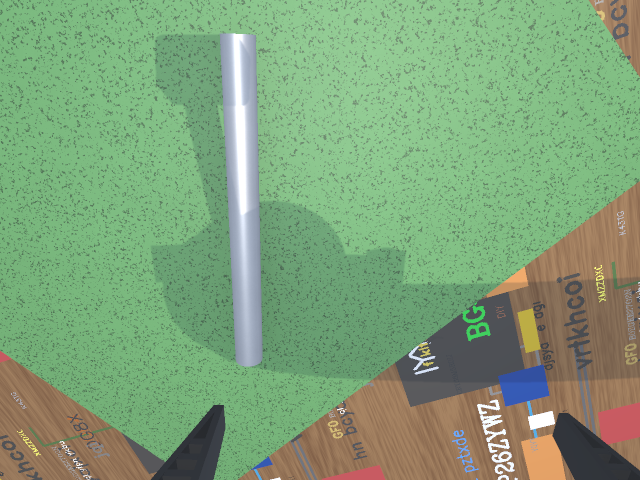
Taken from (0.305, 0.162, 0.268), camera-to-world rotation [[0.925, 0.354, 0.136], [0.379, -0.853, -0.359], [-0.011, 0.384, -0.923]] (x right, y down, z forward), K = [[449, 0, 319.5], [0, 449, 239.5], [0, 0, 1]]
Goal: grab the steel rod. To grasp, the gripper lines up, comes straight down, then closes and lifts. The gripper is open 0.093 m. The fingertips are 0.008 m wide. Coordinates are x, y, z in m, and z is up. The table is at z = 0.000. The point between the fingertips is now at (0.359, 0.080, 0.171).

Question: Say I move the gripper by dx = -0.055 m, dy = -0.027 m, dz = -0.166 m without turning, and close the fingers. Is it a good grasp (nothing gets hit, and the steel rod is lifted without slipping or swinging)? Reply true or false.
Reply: true

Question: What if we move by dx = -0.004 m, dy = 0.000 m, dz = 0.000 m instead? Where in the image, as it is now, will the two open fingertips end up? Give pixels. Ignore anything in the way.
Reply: (210, 411) and (542, 419)

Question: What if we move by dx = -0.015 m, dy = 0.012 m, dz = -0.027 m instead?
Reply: (210, 312) and (498, 319)

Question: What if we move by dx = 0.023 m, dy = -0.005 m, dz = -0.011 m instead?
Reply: (297, 423) and (592, 430)

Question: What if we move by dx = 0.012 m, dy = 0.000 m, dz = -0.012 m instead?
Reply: (269, 399) and (570, 406)
